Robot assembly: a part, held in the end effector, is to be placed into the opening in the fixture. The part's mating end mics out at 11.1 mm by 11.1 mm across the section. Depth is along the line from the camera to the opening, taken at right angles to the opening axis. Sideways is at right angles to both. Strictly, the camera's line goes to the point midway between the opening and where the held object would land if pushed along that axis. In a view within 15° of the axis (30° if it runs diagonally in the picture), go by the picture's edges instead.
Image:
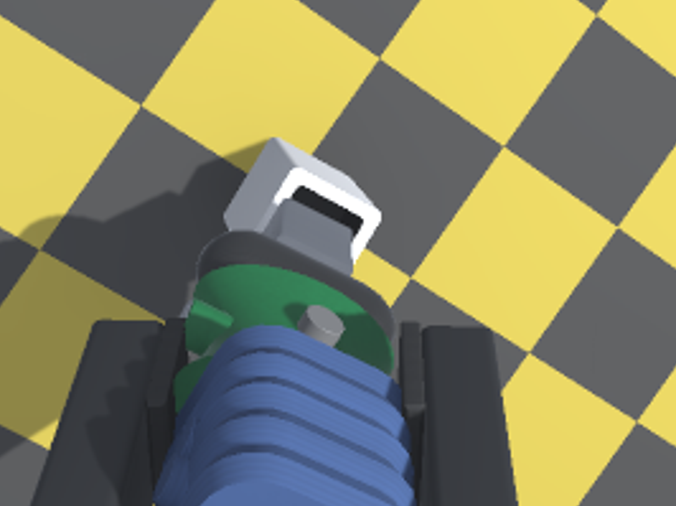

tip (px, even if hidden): (300, 242)
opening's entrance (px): (312, 236)
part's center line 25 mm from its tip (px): (294, 340)
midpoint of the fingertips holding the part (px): (294, 371)
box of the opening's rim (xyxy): [258, 185, 364, 285]
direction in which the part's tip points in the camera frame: [-0.03, -0.34, 0.94]
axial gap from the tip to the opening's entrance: 3.6 mm
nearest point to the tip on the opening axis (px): (317, 244)
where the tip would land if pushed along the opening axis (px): (295, 234)

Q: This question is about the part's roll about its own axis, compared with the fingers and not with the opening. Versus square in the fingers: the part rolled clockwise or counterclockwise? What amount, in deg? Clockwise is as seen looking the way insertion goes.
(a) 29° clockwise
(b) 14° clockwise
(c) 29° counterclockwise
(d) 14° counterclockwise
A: a

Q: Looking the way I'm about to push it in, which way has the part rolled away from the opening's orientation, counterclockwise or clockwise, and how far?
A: Counterclockwise, 4°.

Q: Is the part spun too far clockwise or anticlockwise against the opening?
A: anticlockwise

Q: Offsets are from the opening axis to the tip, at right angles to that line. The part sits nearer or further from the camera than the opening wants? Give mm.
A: Nearer, 1.6 mm.

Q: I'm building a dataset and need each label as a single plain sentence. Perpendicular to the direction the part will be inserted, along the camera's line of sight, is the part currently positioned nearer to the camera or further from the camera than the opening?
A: It is positioned nearer to the camera.

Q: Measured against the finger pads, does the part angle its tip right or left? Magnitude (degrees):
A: 2° left
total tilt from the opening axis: 16°
